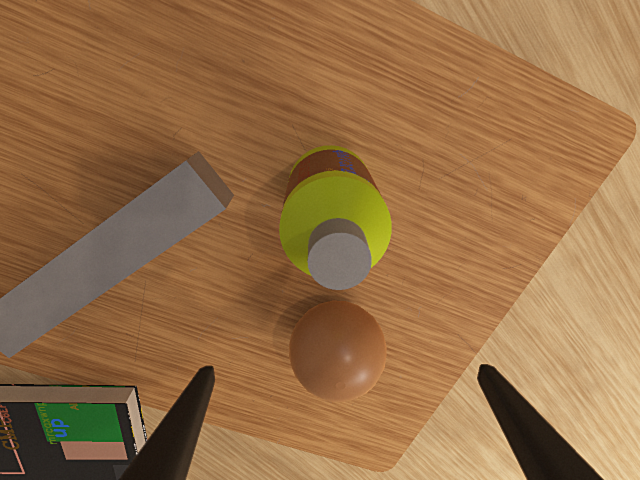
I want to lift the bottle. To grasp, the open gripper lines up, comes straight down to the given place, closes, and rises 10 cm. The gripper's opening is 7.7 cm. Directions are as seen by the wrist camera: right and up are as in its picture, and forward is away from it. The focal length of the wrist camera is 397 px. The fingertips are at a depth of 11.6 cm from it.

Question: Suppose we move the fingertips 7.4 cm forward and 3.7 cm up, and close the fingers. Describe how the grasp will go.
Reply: It's held firmly, and lifts cleanly.

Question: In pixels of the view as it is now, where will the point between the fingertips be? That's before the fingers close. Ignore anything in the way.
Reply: [336, 244]

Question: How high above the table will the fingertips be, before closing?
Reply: 9.8 cm
